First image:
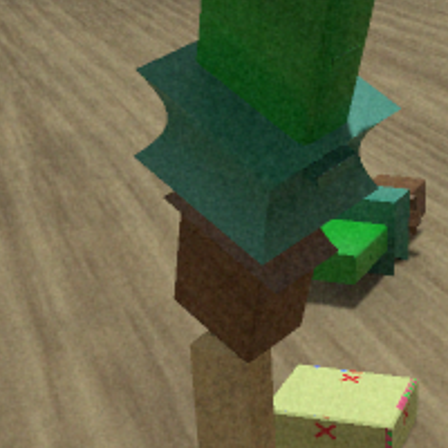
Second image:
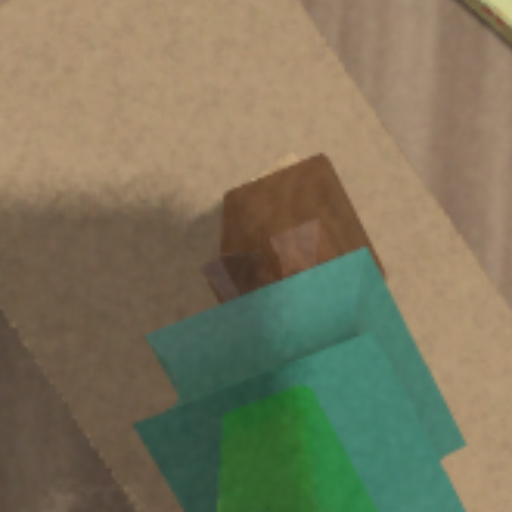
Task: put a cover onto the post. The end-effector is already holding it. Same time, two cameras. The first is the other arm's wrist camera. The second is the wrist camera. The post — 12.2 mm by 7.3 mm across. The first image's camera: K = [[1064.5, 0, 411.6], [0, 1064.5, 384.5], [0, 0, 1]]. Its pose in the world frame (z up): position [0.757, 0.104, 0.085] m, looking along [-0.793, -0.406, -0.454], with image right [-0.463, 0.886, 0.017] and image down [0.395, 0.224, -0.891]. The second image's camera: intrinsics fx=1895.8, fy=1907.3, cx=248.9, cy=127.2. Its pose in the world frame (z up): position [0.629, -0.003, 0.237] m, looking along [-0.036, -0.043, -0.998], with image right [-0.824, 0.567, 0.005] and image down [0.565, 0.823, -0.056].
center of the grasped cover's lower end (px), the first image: (238, 311)
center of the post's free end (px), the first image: (229, 334)
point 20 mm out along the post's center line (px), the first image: (222, 225)
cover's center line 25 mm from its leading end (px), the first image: (253, 209)
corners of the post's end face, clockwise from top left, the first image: (203, 333), (216, 326), (255, 336), (243, 343)
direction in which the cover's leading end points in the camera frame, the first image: [-0.22, 0.57, 0.79]
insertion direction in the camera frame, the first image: [-0.02, 0.89, 0.45]
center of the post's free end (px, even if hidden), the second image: (296, 209)
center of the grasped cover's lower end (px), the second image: (305, 234)
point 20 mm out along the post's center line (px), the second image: (302, 207)
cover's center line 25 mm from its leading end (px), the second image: (307, 350)
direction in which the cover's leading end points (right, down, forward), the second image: [0.02, -0.44, 0.90]
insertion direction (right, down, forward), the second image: [-0.01, 0.06, 1.00]
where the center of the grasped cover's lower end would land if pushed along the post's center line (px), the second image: (303, 234)
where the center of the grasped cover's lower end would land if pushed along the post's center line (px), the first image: (239, 340)

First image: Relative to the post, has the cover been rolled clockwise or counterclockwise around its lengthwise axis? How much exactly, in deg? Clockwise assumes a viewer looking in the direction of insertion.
9° clockwise

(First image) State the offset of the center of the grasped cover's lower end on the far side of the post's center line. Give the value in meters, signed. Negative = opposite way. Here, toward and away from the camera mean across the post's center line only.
-0.003

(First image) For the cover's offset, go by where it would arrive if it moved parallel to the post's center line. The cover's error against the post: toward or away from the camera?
Toward

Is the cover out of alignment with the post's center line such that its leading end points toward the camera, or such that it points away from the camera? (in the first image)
away

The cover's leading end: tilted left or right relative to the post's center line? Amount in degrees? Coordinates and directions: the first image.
7° left

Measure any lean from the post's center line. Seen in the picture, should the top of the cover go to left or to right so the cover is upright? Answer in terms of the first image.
left

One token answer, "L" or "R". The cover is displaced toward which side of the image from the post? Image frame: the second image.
R

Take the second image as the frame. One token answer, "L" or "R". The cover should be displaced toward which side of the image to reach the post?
L
